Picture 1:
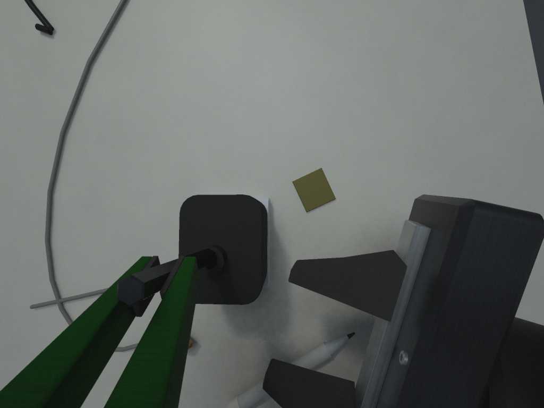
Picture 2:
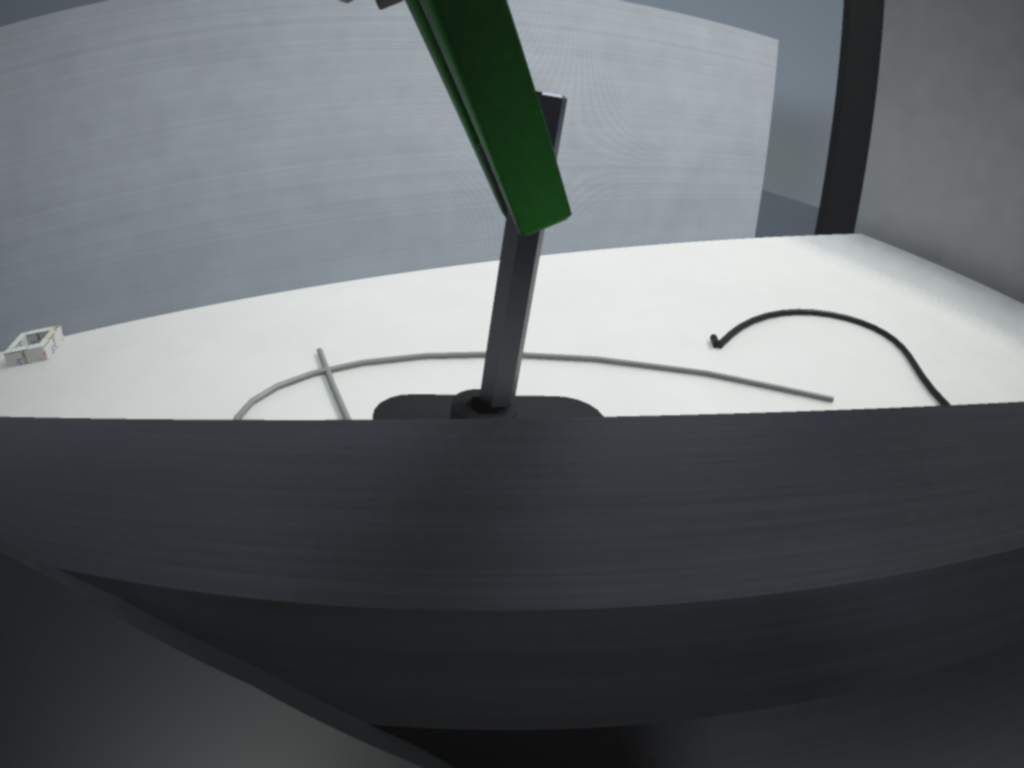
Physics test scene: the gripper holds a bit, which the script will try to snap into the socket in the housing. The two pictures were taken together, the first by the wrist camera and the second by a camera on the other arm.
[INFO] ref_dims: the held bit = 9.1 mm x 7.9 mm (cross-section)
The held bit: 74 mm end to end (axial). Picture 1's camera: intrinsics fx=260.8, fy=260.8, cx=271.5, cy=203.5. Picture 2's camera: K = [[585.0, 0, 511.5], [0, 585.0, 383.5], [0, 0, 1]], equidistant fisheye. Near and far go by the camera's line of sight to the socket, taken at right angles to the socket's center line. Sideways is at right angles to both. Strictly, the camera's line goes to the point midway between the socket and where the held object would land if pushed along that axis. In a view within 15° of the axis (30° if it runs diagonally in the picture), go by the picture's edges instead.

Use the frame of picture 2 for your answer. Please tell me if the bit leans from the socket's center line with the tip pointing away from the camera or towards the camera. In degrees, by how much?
towards, 1°

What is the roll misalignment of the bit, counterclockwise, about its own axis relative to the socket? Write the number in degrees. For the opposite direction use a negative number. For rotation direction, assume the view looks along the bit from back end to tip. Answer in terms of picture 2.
0

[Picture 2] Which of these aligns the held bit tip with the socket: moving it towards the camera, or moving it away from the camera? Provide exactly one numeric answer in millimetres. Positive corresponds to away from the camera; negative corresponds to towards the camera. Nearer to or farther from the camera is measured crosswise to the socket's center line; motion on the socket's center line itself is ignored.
-0.7

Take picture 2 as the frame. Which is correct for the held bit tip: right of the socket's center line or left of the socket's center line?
right

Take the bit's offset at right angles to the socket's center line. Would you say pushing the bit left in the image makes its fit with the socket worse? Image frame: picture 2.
No

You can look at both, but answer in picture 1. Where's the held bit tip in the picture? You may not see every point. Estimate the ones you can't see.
[208, 256]

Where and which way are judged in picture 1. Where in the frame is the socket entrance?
[209, 261]

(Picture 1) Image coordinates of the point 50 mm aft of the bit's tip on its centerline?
[168, 274]

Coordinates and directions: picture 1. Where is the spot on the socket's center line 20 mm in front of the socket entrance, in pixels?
[197, 267]

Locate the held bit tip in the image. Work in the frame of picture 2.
[496, 400]

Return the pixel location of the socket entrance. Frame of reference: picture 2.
[484, 405]

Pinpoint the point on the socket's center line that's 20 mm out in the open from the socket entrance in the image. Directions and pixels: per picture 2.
[495, 330]

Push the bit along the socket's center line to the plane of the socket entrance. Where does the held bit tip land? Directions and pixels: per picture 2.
[496, 405]

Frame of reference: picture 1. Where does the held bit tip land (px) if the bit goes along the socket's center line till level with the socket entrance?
[209, 255]

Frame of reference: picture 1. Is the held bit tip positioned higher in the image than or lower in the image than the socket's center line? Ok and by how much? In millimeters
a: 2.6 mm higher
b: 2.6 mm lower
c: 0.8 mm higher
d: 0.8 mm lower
a

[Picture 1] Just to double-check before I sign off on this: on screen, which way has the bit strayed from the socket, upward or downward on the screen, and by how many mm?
Upward, 2.6 mm
